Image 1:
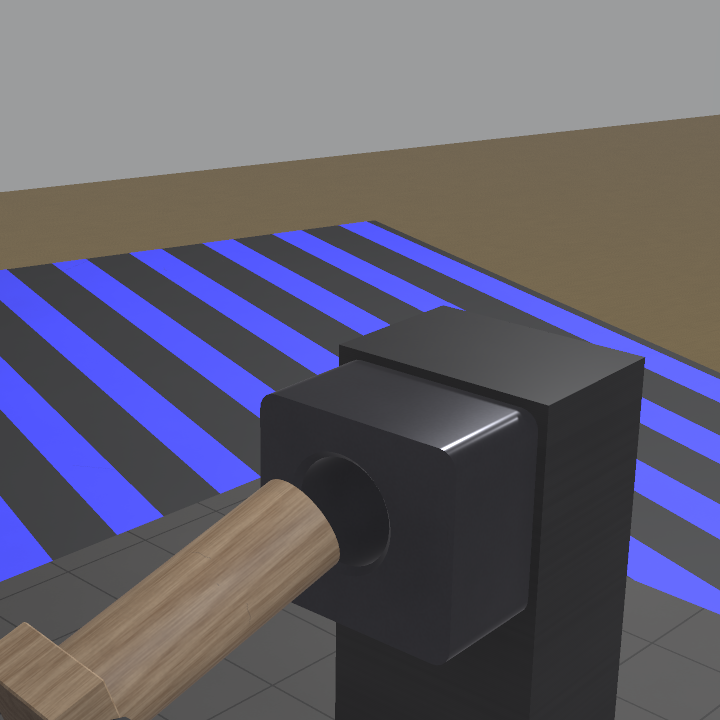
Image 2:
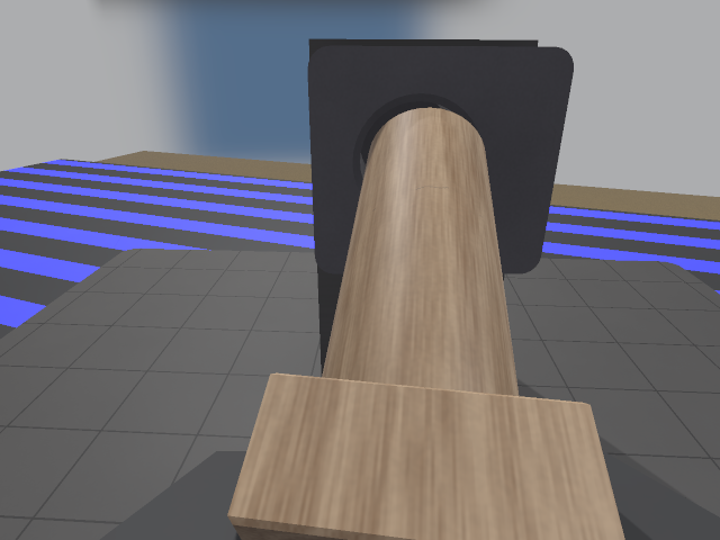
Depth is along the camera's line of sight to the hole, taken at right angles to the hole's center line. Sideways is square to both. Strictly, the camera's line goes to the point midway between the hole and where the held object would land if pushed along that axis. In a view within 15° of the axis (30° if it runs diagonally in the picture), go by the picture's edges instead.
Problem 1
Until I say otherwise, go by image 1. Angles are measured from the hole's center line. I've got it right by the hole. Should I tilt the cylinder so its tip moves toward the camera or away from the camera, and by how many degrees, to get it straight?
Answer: Tip away from the camera, 18°

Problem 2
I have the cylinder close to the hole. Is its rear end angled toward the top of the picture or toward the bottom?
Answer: Bottom

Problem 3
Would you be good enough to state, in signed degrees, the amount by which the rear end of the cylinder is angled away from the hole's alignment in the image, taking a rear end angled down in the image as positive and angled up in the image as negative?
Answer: +11°

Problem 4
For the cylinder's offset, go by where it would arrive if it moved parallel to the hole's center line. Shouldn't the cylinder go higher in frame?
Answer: No

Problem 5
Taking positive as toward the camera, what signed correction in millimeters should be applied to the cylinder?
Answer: -2 mm

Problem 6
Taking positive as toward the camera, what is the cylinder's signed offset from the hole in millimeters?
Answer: +2 mm

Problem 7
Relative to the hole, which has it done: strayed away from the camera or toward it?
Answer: toward
